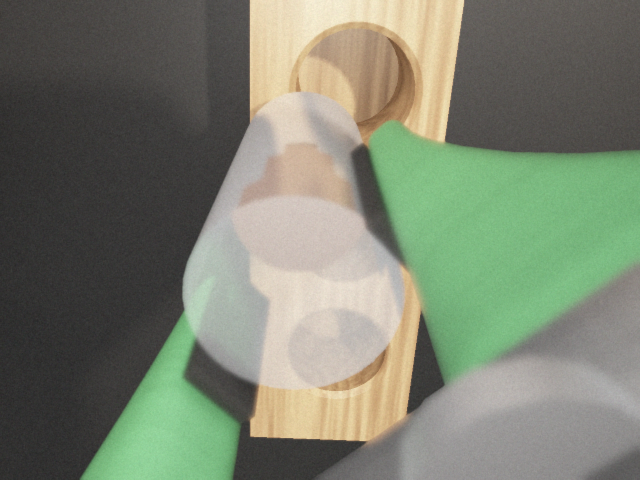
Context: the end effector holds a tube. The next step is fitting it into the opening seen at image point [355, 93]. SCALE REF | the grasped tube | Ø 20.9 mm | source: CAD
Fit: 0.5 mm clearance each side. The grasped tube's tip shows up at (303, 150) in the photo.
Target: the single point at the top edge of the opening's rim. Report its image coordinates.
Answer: (357, 28)
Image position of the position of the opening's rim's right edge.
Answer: (416, 93)
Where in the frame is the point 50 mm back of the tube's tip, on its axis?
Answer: (294, 285)
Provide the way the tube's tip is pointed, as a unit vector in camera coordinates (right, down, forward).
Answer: [0.01, -0.41, 0.91]
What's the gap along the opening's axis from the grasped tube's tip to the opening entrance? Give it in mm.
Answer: Hard to tell from nearly end-on: probably 0 to 11 mm. A look from the side would settle it.
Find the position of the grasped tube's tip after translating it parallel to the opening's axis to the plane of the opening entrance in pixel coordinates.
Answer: (303, 141)
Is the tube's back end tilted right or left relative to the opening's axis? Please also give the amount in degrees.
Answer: 0°
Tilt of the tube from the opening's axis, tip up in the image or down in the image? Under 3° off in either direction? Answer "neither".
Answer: neither
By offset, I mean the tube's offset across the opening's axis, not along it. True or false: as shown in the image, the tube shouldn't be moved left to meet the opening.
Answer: True
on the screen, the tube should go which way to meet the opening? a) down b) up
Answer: b
